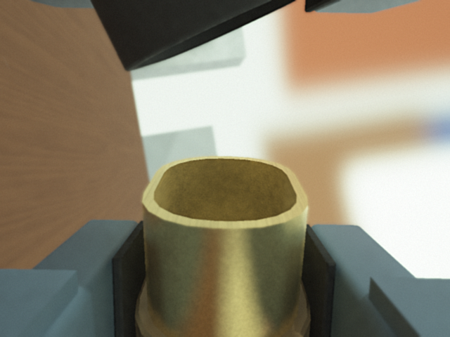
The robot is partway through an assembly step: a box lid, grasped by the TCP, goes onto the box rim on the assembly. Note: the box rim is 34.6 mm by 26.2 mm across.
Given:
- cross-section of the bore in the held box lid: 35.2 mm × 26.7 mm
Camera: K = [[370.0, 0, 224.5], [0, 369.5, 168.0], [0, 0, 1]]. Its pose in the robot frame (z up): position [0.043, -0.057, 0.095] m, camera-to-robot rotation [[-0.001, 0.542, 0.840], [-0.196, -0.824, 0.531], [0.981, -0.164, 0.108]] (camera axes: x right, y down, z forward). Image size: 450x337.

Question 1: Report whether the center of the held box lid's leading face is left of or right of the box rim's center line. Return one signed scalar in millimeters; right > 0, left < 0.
0.1

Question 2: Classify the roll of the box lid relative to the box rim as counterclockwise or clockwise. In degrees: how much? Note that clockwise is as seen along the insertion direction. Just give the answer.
clockwise, 9.9°

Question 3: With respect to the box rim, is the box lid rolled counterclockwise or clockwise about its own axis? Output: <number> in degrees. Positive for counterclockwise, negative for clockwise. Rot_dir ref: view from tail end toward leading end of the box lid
-9.9

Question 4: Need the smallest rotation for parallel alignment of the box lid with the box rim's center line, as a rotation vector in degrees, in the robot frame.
[15, 18, 4]

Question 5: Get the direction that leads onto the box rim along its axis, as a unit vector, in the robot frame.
[0.77, -0.62, -0.14]

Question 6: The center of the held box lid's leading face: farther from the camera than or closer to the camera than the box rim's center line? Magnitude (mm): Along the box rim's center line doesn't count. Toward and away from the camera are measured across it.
0.0 mm

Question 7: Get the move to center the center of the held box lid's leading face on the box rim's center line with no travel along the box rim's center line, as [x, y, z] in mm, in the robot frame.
[0.0, 0.0, -0.1]

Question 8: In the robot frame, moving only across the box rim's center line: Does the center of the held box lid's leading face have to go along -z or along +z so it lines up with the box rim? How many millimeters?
-z, 0.1 mm
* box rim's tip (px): (225, 182)
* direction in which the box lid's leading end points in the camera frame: [0.40, 0.88, 0.28]
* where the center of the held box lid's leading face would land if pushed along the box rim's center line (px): (226, 182)
